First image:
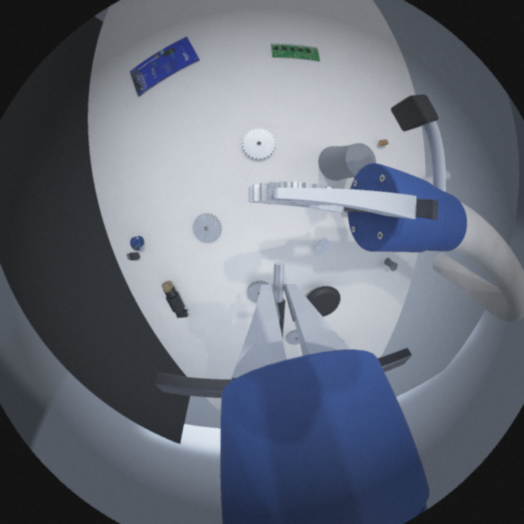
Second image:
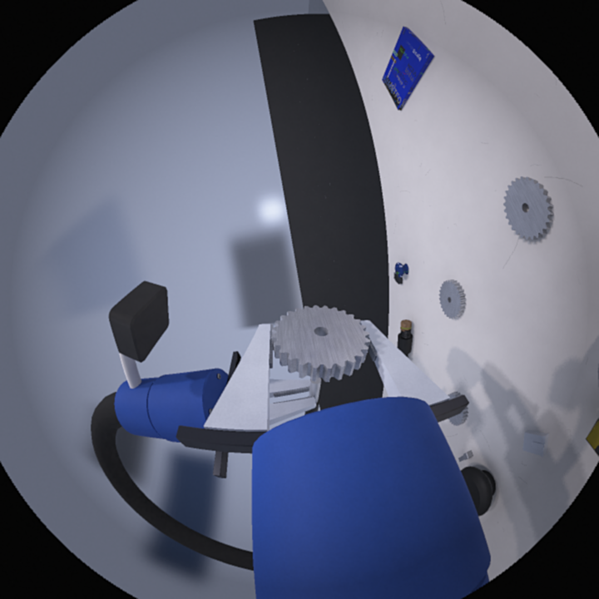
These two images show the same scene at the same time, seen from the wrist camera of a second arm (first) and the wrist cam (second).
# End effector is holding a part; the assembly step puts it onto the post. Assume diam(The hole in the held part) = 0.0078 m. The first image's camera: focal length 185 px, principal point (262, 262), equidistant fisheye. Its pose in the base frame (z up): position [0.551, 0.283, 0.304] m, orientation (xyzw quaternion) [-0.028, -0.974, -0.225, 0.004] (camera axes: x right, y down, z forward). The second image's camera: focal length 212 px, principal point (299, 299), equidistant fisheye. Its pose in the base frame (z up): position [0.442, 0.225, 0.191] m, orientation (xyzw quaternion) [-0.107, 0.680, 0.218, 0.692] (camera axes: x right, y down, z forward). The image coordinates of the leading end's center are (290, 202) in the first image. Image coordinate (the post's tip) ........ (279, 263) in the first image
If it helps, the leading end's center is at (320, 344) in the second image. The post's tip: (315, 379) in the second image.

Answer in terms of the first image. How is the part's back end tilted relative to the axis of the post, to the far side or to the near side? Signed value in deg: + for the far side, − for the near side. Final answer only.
0

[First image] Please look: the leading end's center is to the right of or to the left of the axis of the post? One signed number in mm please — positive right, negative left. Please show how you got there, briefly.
Leading end at (290, 202), post at (279, 263)
Gap along the axis ≈ 39.0 mm
Pushed straight on, it lands at (288, 263)
Its miss has a component of 9.5 px right
Scale that way ≈ 1.53 px/mm
Offset = 9.5 / 1.53 = 6.2 mm
Answer: 6.2
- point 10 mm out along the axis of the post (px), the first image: (279, 248)
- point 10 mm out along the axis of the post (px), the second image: (316, 370)
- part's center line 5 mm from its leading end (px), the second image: (320, 337)
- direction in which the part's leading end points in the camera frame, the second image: [-0.03, 0.86, 0.50]
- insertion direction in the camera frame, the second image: [-0.02, 0.87, 0.50]
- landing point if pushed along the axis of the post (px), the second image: (314, 386)
